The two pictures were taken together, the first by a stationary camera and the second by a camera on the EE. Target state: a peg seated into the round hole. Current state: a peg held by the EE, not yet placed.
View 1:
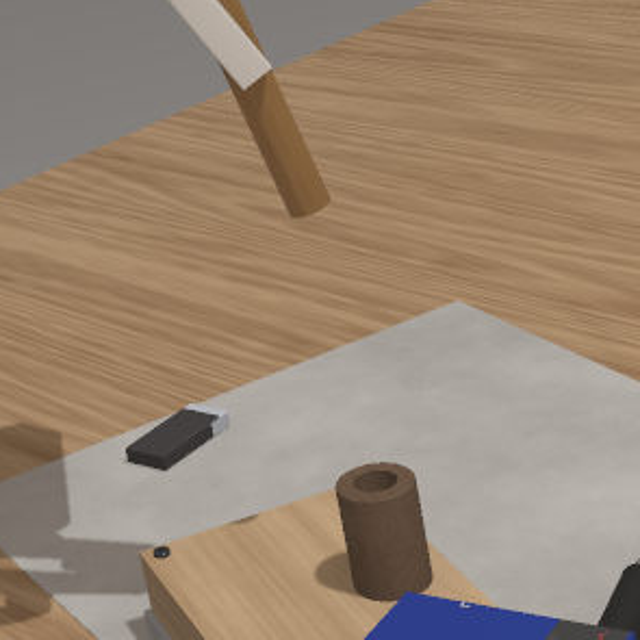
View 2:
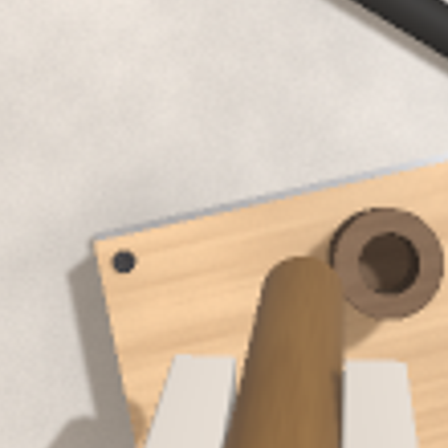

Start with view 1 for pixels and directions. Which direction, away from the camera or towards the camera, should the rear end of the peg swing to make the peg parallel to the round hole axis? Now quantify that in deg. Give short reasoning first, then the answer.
If it were straight, the peg would be seen about 69° from end-on
It's seen about 72° from end-on
Its rear end leans 72 - 69 = 3° away from the camera, so its leading end points towards the camera
Final answer: towards, 3°
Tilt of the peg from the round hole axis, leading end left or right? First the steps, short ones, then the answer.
Leading end at (310, 207)
30 mm back along its center line: (265, 110)
If it were straight, that would be at (291, 103)
The difference has a component of 26.8 px left
At about 3.78 px/mm, that's 26.8 / 3.78 = 7.1 mm
Its rear end leans asin(7.1 / 30) = 14° that way, so its leading end points right
Final answer: right
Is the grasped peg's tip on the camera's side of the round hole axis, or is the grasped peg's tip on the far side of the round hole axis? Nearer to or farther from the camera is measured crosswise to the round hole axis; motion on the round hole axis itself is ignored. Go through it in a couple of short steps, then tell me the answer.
Leading end at (310, 207), round hole at (375, 481)
Gap along the axis ≈ 74.7 mm
Pushed straight in, it lands at (355, 452)
Its miss has a component of 31.2 px away from the camera
Scale that way ≈ 1.69 px/mm
Offset = 31.2 / 1.69 = 18.5 mm
Final answer: far side
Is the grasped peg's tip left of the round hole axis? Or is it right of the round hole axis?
left
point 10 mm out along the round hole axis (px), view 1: (369, 448)
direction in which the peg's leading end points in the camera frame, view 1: [0.44, 0.87, 0.21]
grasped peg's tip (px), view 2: (302, 296)
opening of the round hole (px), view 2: (389, 264)
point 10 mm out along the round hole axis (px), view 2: (393, 266)
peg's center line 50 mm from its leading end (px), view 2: (285, 434)
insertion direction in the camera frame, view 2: [-0.07, 0.12, 0.99]
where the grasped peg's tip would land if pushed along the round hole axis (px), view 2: (293, 273)
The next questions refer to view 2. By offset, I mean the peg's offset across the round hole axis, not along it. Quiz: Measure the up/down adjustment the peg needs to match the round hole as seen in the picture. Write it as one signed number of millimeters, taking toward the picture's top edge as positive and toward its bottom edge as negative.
+1.8 mm
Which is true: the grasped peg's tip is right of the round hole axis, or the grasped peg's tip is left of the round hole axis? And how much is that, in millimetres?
left, 18.7 mm
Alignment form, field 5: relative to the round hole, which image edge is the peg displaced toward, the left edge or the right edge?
Left edge
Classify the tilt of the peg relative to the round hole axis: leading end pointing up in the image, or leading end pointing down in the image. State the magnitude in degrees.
up, 13°
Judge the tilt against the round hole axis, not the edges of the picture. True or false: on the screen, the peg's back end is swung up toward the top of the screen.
False
